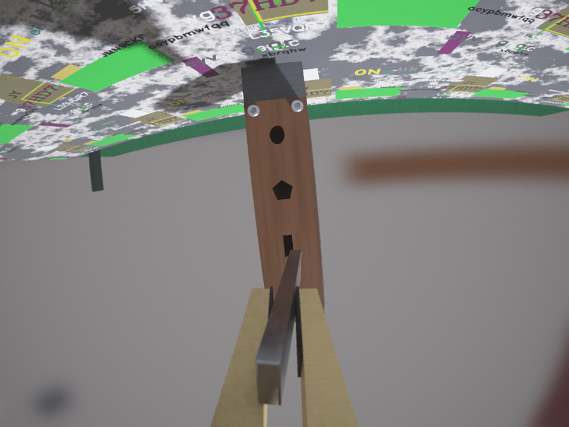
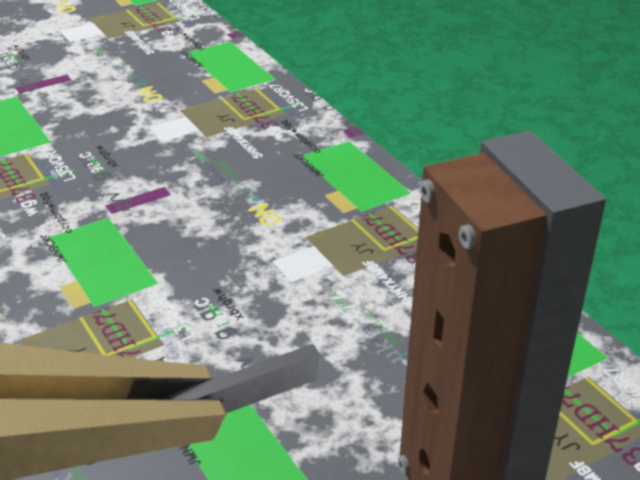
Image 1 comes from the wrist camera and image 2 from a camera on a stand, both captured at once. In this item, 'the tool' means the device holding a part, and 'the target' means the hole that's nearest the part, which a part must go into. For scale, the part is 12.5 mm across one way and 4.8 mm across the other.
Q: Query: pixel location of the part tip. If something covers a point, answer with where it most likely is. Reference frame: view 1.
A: (295, 263)
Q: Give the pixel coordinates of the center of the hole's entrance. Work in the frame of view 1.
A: (288, 245)
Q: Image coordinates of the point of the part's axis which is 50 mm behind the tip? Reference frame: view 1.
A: (283, 320)
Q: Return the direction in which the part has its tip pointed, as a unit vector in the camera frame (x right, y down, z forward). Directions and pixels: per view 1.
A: [0.11, -0.15, 0.98]
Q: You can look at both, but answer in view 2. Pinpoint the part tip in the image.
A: (316, 361)
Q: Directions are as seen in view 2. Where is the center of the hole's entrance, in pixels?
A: (438, 328)
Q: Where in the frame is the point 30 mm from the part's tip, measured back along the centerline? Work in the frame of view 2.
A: (229, 393)
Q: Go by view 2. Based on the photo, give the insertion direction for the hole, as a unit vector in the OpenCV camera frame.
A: [0.92, -0.23, 0.31]
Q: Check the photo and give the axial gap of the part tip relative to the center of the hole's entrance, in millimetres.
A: 41.6 mm
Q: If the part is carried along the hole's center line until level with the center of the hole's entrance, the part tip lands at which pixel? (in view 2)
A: (432, 328)
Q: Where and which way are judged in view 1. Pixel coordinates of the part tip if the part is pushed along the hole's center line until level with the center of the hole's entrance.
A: (293, 240)
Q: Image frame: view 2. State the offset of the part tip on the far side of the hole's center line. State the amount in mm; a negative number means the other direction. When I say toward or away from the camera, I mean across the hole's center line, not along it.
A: 4.4
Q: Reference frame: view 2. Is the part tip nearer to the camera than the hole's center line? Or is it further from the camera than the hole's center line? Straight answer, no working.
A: Further
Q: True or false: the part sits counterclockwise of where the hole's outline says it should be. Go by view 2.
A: False.
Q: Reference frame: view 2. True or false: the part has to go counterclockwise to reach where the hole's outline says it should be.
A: True.
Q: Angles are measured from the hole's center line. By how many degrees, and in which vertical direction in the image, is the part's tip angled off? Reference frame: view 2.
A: 4° up
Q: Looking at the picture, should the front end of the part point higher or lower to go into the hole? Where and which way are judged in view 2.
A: lower
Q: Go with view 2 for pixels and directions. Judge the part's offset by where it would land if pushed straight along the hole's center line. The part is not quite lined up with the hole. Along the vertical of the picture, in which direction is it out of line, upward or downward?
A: Upward
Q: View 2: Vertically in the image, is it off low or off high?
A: High
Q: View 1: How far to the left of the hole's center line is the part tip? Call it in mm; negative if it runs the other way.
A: -3.2
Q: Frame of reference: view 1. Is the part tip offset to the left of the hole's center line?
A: No
